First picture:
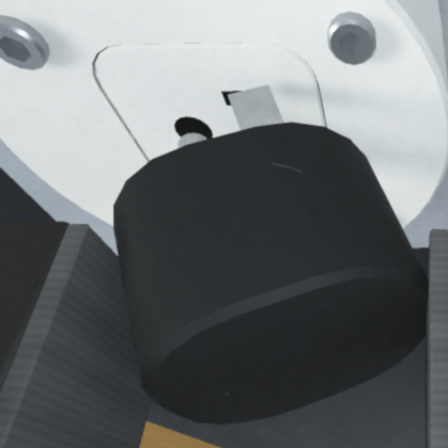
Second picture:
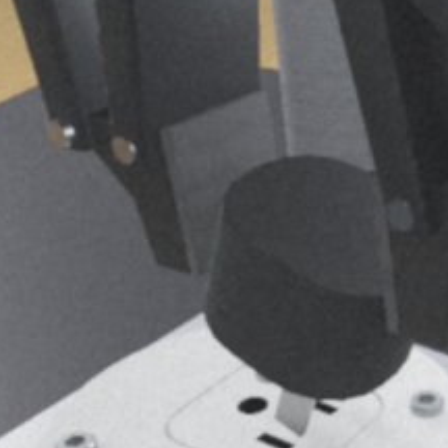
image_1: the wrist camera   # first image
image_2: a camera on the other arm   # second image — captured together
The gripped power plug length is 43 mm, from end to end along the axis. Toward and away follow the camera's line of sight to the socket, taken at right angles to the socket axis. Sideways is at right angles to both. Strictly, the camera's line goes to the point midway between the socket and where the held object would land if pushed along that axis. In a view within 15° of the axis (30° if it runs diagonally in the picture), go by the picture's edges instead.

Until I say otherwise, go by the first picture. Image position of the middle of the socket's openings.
(228, 130)
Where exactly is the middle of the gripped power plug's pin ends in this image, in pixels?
(229, 133)
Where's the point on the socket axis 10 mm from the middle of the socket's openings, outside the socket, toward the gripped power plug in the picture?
(221, 174)
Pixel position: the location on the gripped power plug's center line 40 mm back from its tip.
(299, 337)
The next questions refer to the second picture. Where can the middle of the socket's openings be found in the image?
(276, 415)
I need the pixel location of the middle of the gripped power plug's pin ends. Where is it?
(290, 394)
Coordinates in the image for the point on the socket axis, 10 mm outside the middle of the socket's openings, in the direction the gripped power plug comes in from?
(271, 372)
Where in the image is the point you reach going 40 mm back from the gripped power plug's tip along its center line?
(335, 237)
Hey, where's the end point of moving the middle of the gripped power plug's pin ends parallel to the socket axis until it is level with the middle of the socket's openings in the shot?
(292, 410)
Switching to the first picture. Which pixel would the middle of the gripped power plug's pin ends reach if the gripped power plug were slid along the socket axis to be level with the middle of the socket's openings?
(232, 117)
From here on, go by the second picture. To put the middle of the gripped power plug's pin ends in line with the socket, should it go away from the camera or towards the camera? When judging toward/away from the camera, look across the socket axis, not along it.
towards
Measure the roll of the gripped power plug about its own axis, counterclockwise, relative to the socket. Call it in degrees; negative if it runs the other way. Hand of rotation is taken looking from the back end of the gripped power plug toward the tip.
0
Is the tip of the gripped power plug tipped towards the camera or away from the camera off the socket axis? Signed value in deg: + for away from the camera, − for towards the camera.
14
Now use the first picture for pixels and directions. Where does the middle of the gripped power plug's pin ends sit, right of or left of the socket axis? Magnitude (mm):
right, 0.2 mm
